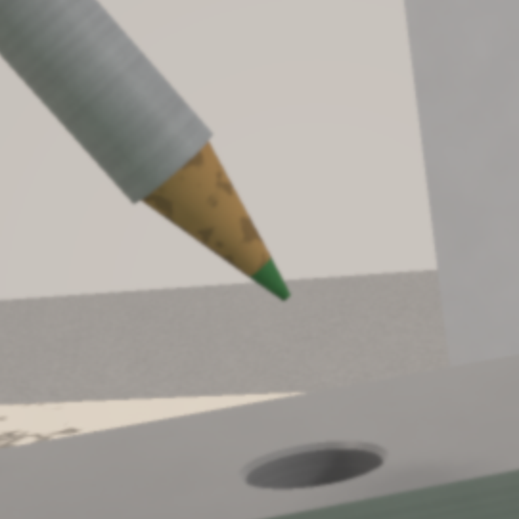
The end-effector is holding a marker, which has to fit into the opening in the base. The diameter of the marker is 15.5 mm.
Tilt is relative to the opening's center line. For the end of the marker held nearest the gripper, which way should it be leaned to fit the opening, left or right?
right
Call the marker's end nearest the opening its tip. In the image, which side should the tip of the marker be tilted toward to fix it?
Left
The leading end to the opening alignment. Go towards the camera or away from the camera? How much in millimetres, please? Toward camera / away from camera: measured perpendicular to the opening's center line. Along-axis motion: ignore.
away, 0.8 mm
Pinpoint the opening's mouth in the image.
(313, 464)
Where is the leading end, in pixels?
(287, 297)
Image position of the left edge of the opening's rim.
(244, 474)
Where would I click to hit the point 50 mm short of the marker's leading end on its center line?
(57, 38)
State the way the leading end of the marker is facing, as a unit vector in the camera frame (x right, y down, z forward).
[0.65, 0.74, 0.20]
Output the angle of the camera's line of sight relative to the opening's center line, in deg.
74°
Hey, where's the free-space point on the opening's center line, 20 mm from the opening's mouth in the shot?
(295, 336)
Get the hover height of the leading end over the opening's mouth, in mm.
26.1 mm
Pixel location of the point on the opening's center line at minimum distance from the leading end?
(289, 296)
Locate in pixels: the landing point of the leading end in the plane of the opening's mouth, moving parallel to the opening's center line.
(311, 466)
